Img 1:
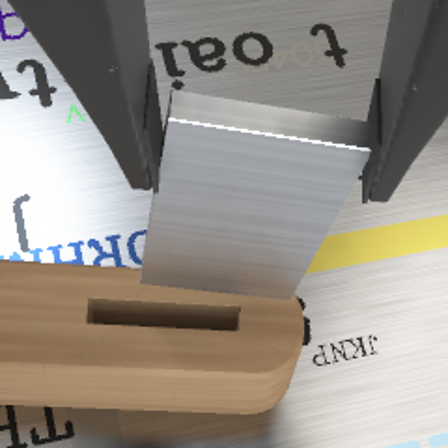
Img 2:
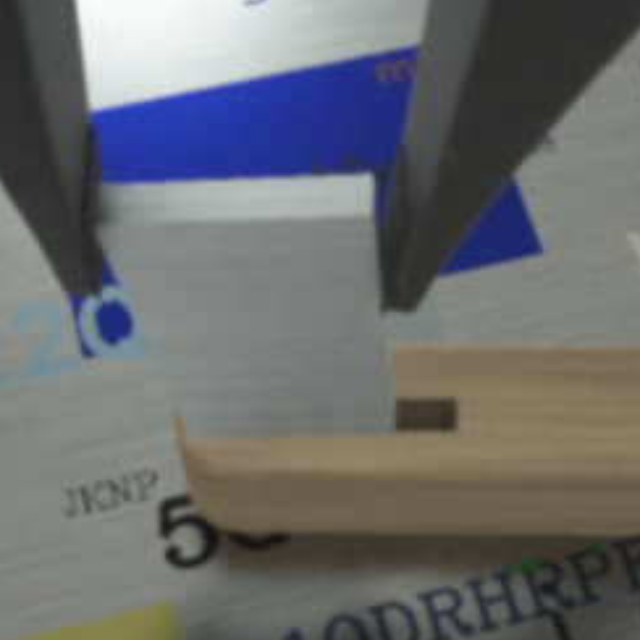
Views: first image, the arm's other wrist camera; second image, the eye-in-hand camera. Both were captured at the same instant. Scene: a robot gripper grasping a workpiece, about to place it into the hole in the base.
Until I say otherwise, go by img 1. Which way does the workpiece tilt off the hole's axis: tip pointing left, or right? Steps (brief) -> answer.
Tip at (216, 280)
50 mm back along its center line: (265, 144)
If it were straight, that would be at (229, 140)
The difference has a component of 36.7 px right
At about 6.76 px/mm, that's 36.7 / 6.76 = 5.4 mm
Its rear end leans asin(5.4 / 50) = 6° that way, so its tip points left
So: left
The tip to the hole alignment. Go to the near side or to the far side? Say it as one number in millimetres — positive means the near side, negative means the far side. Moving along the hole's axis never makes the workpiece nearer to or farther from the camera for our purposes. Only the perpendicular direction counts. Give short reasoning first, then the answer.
Img 1: tip at (216, 280), hole at (164, 314)
Img 2: tip at (293, 421), hole at (359, 413)
Let g be the gap along the axis, d the offset away from img 1's camera, and s the offset to the right in img 1
s ≈ 10.2 mm
In img 1 it looks 6.2 mm out along the axis: 0.38 g + 0.92 d - 0.06 s = 6.2
In img 2 it looks -2.2 mm out along the axis: 0.42 g - 0.9 d - 0.12 s = -2.2
Solving: g = 7.2 mm, d = 4.4 mm
So: 4.4
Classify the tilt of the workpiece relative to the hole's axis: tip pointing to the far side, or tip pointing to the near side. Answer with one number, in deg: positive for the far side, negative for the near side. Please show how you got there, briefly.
Tip at (216, 280)
50 mm back along its center line: (265, 144)
If it were straight, that would be at (229, 140)
The difference has a component of 0.2 px to the near side
At about 5.77 px/mm, that's 0.2 / 5.77 = 0.0 mm
Its rear end leans asin(0.0 / 50) = 0° that way
So: 0
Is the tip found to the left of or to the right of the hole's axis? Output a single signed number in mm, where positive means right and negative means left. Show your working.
Tip at (216, 280), hole at (164, 314)
Gap along the axis ≈ 7.2 mm
Pushed straight in, it lands at (215, 295)
Its miss has a component of 50.9 px right
Scale that way ≈ 5.01 px/mm
Offset = 50.9 / 5.01 = 10.2 mm
So: 10.2
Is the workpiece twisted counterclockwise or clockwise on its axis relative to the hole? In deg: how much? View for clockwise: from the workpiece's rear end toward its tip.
0°
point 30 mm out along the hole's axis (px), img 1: (161, 247)
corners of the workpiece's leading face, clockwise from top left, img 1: (141, 260), (290, 277), (289, 300), (139, 284)
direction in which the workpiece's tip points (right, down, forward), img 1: [-0.27, 0.36, 0.90]
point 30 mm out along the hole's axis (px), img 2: (370, 316)
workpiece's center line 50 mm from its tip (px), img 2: (241, 232)
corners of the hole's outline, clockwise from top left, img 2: (261, 396), (456, 398), (458, 430), (261, 429)
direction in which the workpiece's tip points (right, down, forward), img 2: [0.07, 0.36, 0.93]
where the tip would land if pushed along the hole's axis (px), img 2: (293, 441)
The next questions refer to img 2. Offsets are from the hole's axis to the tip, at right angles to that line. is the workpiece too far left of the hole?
yes
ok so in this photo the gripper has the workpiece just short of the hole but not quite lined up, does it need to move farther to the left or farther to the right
farther to the right
